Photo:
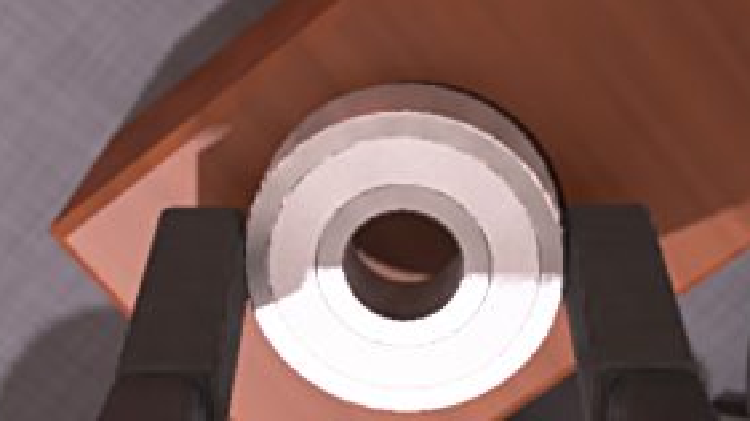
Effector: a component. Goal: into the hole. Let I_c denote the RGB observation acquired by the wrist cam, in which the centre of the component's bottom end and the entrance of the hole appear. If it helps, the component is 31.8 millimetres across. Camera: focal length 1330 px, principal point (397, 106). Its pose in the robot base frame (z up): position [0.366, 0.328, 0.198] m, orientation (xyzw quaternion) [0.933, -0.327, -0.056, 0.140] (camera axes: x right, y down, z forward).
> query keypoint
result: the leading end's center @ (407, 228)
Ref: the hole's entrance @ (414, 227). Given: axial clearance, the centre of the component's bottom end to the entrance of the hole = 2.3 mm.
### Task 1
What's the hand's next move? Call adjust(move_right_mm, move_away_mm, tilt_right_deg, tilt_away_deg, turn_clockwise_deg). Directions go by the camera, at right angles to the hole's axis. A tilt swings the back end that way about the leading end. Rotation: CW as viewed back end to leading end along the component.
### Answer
adjust(0.7, 0.8, 2, 0, 0)

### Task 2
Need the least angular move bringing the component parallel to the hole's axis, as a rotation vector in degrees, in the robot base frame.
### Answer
[2, 1, 0]

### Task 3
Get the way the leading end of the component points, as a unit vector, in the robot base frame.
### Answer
[0.03, -0.03, -1.00]
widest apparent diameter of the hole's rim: 305 px
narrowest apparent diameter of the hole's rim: 281 px
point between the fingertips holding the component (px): (404, 245)
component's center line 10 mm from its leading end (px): (403, 267)
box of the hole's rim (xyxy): [262, 81, 566, 363]
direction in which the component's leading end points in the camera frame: [0.05, -0.29, 0.96]
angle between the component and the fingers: 12°
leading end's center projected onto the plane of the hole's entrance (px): (407, 220)
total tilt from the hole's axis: 2°
